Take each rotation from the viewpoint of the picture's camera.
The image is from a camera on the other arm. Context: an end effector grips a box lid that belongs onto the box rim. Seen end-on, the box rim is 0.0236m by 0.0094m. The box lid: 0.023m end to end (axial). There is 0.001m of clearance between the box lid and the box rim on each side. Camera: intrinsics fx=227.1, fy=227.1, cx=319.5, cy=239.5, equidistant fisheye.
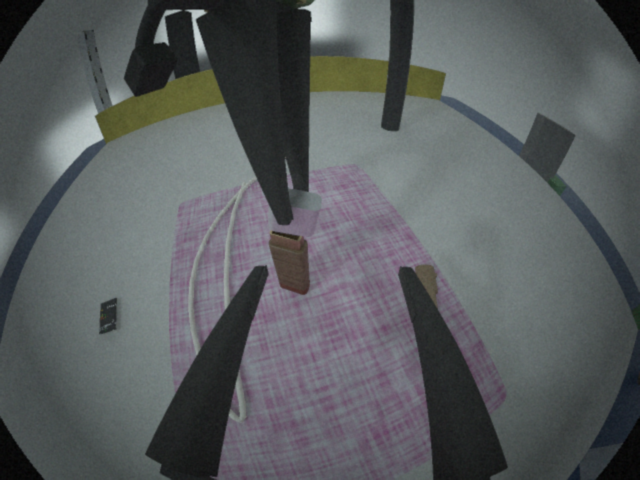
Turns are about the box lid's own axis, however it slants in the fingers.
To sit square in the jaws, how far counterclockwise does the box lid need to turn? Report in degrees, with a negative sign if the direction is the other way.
-15
